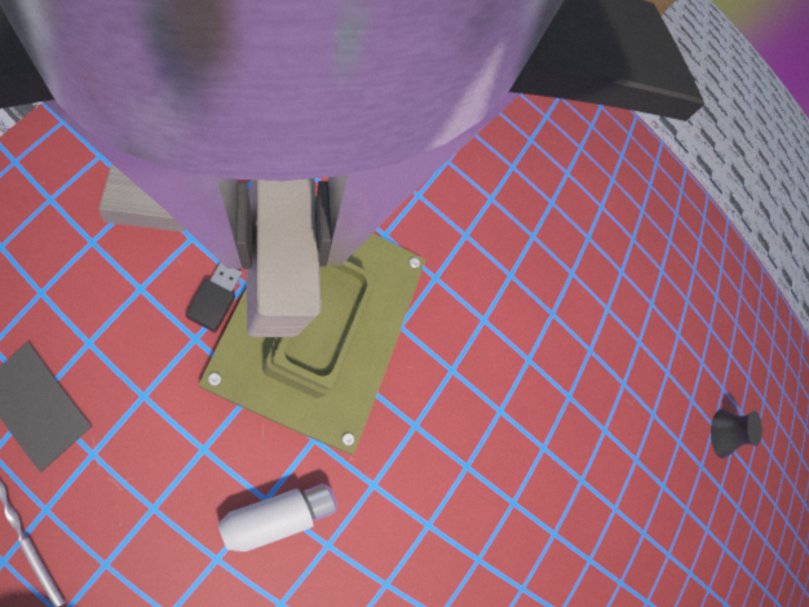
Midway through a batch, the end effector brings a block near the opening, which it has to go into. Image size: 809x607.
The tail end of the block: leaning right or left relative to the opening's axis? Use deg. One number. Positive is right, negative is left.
1
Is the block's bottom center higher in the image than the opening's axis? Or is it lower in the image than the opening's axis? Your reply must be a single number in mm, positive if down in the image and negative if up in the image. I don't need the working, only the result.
3.3
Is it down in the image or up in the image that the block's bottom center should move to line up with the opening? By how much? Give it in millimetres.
Up, 3.3 mm
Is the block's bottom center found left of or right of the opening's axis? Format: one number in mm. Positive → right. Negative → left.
-32.4
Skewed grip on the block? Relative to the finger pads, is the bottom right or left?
Left
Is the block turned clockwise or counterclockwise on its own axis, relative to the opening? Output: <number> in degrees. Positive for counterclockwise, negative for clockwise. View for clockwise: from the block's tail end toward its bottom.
26
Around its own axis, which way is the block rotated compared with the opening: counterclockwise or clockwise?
Counterclockwise
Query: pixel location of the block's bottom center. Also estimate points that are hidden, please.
(271, 264)
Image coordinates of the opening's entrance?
(327, 316)
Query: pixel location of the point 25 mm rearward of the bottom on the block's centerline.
(285, 233)
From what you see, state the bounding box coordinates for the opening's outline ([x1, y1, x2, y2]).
[280, 256, 370, 380]
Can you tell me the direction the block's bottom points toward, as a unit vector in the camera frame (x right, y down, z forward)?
[-0.27, 0.28, 0.92]
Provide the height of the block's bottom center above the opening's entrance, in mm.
62.3 mm
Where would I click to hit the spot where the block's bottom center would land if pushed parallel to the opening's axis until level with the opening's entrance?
(252, 318)
